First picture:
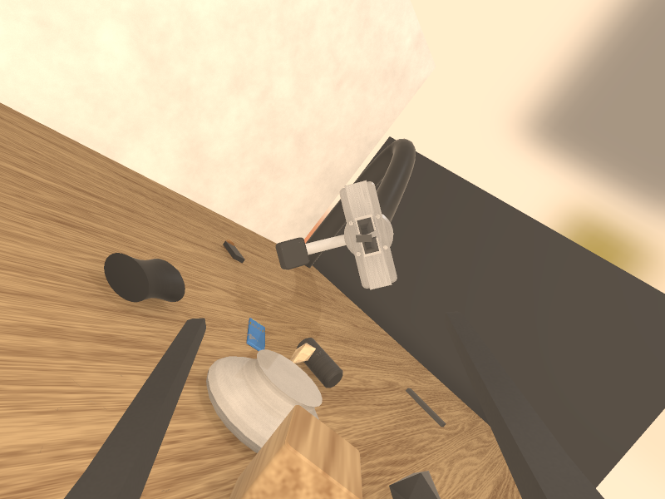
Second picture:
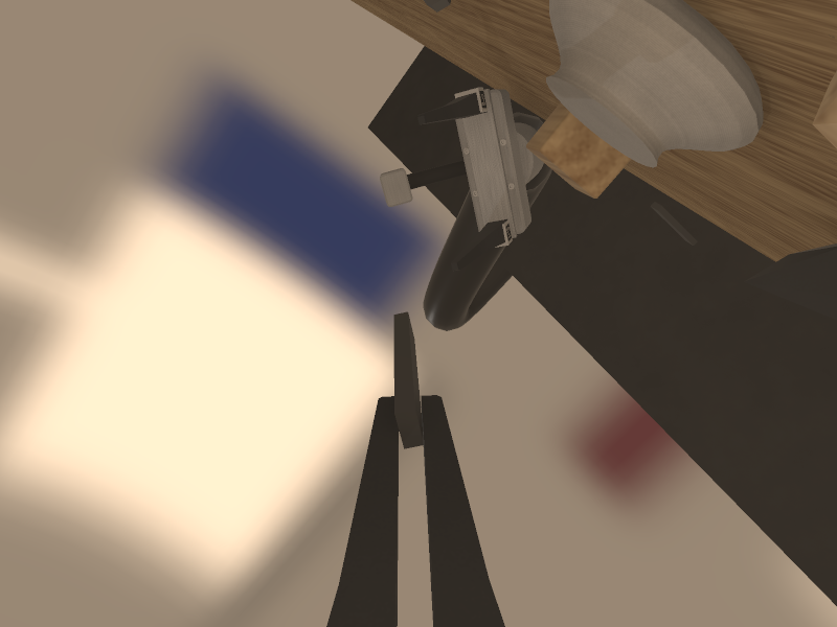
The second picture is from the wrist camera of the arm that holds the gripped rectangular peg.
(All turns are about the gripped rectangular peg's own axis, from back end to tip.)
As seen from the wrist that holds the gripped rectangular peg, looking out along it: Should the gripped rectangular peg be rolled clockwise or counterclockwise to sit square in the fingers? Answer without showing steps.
Clockwise
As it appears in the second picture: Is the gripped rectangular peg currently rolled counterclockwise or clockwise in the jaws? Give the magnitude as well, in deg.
11.2° counterclockwise
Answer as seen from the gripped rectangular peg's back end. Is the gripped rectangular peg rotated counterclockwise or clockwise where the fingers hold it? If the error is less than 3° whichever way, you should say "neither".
Counterclockwise
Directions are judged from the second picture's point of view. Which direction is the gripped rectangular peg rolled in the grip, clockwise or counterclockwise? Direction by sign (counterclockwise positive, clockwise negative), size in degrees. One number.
11.2
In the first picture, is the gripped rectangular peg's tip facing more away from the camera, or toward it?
Toward
